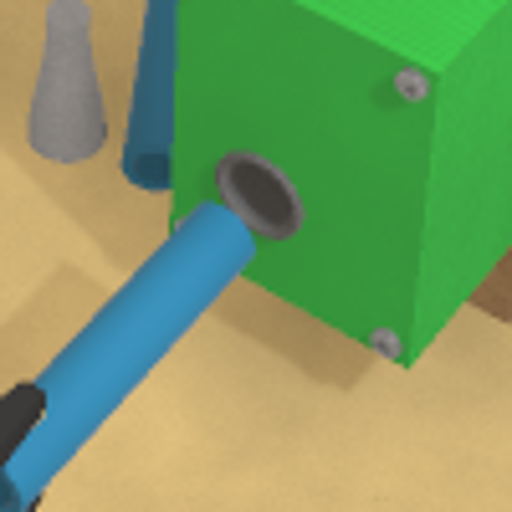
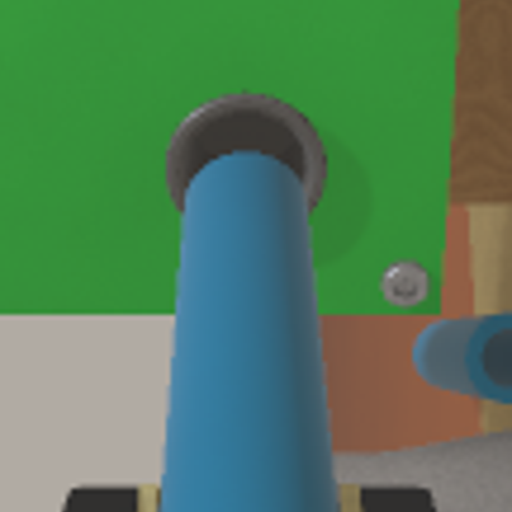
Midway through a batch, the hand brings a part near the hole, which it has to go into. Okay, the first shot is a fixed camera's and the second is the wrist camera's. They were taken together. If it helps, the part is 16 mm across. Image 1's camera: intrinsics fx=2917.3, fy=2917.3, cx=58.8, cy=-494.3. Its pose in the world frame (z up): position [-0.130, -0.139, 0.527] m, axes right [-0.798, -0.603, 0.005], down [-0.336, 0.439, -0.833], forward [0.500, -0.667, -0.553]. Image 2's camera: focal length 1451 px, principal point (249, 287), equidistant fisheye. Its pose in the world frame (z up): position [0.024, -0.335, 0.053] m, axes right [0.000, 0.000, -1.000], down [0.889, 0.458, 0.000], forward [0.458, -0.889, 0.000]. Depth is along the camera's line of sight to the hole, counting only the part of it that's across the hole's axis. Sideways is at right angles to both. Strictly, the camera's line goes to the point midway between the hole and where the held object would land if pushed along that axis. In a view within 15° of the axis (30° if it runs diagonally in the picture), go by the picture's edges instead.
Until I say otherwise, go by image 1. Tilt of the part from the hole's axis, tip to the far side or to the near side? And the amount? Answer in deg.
0°
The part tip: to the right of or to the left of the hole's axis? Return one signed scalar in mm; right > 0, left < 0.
0.1
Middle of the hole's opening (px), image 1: (256, 197)
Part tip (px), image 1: (223, 233)
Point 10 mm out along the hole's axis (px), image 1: (230, 225)
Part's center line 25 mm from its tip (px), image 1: (155, 306)
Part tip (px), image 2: (245, 208)
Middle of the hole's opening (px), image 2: (245, 172)
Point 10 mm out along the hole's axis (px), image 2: (245, 201)
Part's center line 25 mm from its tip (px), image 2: (246, 296)
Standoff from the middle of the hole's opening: 12.7 mm
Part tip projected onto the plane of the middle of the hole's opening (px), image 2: (245, 171)
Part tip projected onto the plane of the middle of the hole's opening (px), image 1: (256, 197)
